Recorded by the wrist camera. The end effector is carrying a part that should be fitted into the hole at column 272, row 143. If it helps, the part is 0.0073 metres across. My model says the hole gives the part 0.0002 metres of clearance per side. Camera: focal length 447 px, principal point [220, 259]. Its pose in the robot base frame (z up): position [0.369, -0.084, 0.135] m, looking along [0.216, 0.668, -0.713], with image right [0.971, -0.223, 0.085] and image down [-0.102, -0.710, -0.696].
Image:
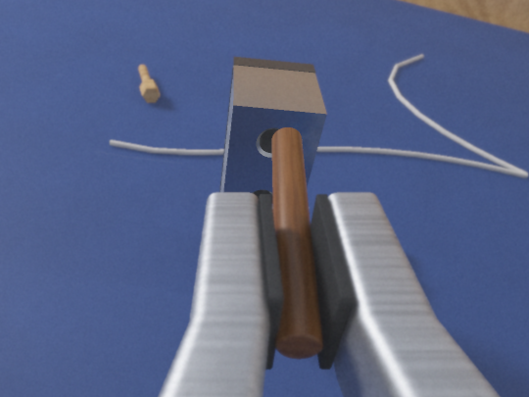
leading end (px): [286, 139]
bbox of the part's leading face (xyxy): [271, 126, 301, 152]
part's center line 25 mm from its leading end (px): [290, 207]
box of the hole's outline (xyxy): [259, 130, 286, 154]
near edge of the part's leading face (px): [285, 126]
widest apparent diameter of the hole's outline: 28 px
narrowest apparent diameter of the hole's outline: 24 px
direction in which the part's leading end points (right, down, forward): [0.07, -0.74, 0.67]
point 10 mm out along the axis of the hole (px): [275, 163]
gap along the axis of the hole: 13.1 mm
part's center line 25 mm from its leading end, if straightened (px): [296, 203]
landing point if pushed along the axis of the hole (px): [282, 113]

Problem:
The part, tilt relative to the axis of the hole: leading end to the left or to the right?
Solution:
right

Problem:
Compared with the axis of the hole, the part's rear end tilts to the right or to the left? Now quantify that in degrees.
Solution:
3 deg left

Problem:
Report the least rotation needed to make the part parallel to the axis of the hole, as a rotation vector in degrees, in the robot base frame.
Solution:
[-2, 1, 2]

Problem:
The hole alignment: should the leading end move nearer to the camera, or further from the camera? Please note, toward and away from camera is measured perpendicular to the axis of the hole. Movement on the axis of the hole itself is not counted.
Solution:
further

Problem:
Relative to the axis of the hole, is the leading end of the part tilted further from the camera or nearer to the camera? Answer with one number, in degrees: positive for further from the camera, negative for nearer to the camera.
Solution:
-2

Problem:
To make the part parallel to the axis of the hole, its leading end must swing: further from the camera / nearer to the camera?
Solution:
further

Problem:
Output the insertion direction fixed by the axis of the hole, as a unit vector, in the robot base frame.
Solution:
[0.25, 0.97, 0.00]

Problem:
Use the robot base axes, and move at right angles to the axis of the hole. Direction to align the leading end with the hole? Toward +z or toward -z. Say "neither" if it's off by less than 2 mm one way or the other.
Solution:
-z

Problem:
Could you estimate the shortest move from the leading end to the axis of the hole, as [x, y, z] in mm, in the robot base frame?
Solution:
[-1.1, 0.3, -8.9]
